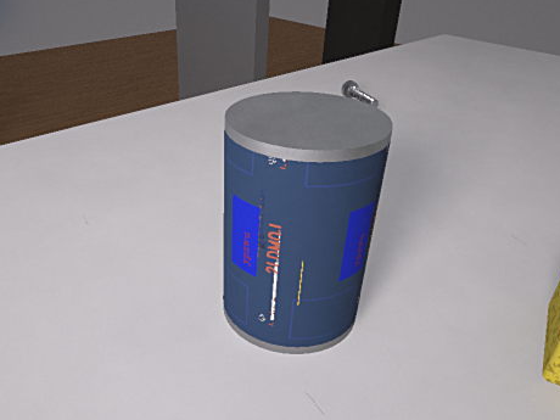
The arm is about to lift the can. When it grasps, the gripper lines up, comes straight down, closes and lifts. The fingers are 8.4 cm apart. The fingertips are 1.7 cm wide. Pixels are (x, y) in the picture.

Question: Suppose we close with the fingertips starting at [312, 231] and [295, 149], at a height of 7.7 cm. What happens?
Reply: It's held firmly, and lifts cleanly.
